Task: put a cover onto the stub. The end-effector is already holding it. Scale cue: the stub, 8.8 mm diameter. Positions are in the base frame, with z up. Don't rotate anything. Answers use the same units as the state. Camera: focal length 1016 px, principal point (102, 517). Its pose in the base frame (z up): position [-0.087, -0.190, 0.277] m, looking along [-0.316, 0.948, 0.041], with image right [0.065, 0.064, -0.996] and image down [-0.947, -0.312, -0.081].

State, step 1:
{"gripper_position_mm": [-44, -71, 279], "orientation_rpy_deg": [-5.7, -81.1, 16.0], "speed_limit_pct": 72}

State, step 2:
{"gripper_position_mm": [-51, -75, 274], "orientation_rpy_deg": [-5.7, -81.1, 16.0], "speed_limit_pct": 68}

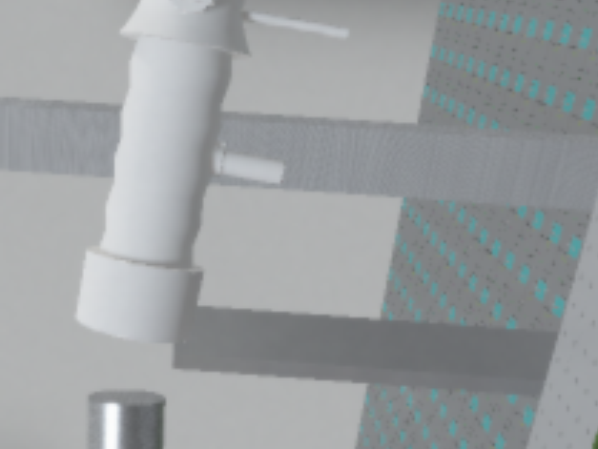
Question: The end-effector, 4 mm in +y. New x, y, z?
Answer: [-51, -71, 274]
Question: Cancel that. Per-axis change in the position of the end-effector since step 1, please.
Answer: [-7, -4, -5]
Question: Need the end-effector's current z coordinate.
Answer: 274 mm
